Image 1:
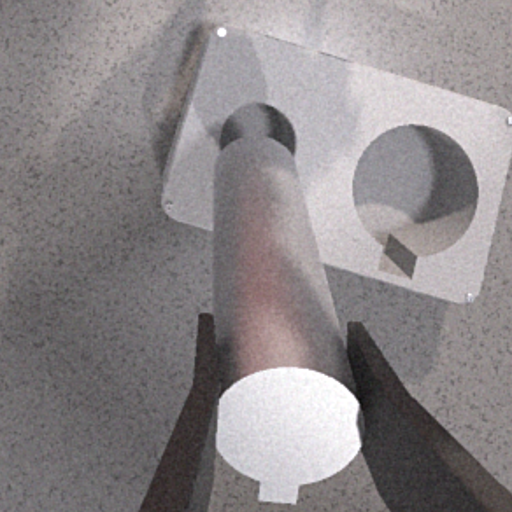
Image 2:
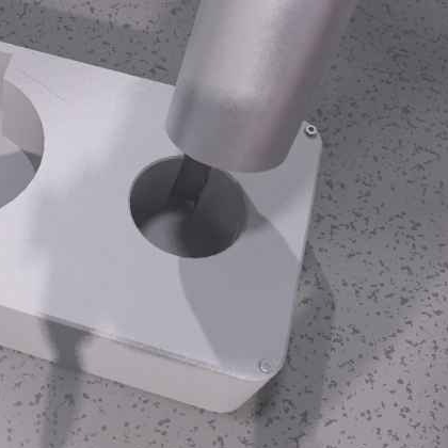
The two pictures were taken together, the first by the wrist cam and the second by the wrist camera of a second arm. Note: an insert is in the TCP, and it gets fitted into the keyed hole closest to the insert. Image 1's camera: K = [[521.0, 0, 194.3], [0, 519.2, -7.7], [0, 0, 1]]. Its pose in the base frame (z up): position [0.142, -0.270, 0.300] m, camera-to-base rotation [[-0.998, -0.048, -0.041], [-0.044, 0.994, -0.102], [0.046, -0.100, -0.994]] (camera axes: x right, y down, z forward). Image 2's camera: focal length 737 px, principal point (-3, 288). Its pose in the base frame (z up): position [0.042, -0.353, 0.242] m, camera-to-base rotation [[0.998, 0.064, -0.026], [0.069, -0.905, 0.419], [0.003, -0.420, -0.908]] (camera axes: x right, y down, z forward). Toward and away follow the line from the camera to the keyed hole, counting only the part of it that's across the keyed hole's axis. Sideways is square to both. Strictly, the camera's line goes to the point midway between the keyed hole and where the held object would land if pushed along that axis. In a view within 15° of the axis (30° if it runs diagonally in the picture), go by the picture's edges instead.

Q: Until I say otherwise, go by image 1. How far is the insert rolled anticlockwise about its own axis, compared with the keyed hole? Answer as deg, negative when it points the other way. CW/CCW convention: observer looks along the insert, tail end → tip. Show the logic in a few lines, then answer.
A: Across its tip, its midline runs from (213, 170) to (296, 176)
Matched to the keyed hole, that would run from (215, 161) to (294, 184)
So it's rolled about 13° anticlockwise
=> 13

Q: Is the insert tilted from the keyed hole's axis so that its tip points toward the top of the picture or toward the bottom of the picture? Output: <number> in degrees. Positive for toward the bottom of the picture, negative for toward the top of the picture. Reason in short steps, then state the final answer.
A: Tip at (255, 173)
50 mm back along its center line: (265, 254)
If it were straight, that would be at (277, 208)
The difference has a component of 49.0 px toward the bottom of the picture
At about 2.95 px/mm, that's 49.0 / 2.95 = 16.6 mm
Its tail end leans asin(16.6 / 50) = 19° that way, so its tip points toward the top of the picture
=> -19

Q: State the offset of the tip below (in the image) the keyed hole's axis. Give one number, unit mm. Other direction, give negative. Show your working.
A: Tip at (255, 173), keyed hole at (258, 142)
Gap along the axis ≈ 25.8 mm
Pushed straight in, it lands at (246, 160)
Its miss has a component of 18.5 px toward the bottom of the picture
Scale that way ≈ 2.06 px/mm
Offset = 18.5 / 2.06 = 9.0 mm
=> 9.0

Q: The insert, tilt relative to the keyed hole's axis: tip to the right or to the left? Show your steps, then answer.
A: Tip at (255, 173)
50 mm back along its center line: (265, 254)
If it were straight, that would be at (277, 208)
The difference has a component of 11.7 px to the left
At about 2.82 px/mm, that's 11.7 / 2.82 = 4.1 mm
Its tail end leans asin(4.1 / 50) = 5° that way, so its tip points to the right
=> Right

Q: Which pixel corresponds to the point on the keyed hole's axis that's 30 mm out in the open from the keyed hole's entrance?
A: (269, 154)

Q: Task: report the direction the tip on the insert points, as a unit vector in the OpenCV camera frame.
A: [0.04, -0.24, 0.97]

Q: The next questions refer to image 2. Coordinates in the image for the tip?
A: (226, 134)

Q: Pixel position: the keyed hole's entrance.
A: (188, 205)

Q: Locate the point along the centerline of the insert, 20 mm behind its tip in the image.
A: (248, 74)

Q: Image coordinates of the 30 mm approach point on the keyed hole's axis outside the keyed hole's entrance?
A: (213, 151)

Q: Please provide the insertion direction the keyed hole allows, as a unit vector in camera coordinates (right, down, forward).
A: [0.00, 0.42, 0.91]

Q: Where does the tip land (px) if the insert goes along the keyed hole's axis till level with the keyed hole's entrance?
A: (204, 182)

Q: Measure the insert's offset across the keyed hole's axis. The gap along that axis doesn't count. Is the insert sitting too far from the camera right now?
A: Yes

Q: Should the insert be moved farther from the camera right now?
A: No
